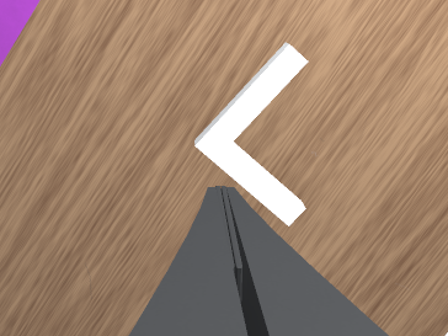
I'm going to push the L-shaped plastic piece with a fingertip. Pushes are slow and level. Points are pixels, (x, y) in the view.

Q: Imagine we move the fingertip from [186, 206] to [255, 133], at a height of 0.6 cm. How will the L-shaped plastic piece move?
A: It slides along with almost no turn.
